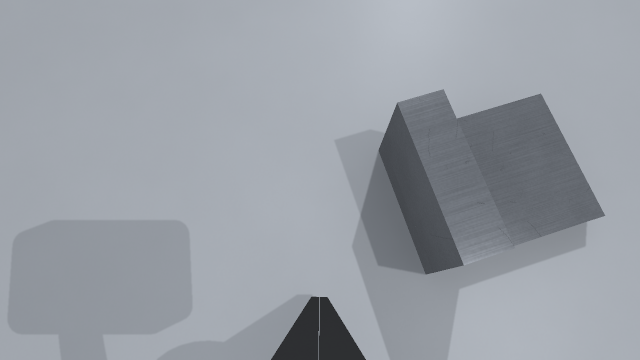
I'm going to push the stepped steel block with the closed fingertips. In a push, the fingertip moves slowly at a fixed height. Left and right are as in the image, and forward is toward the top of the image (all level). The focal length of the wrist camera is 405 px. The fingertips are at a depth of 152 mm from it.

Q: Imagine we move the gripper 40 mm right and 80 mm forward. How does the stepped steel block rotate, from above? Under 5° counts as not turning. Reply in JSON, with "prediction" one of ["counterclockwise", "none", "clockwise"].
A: {"prediction": "clockwise"}

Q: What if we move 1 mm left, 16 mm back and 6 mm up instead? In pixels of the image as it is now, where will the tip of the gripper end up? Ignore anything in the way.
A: (317, 355)
